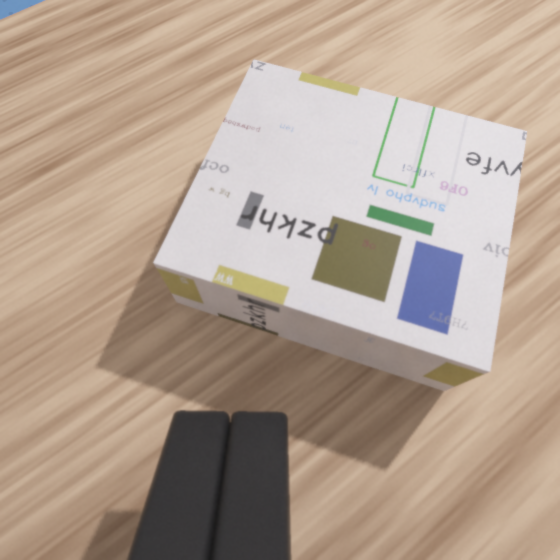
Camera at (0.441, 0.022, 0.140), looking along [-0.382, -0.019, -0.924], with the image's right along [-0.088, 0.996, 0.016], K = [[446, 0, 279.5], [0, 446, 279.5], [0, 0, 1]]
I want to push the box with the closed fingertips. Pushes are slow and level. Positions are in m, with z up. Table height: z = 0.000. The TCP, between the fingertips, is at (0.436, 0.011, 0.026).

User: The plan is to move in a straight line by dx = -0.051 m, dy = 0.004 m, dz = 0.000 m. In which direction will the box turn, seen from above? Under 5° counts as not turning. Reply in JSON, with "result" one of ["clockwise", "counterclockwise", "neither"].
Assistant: {"result": "clockwise"}

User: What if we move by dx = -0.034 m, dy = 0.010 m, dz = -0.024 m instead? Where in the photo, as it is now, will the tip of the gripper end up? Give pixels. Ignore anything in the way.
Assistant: (283, 331)

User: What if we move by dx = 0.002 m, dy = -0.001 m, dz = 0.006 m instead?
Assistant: (224, 445)
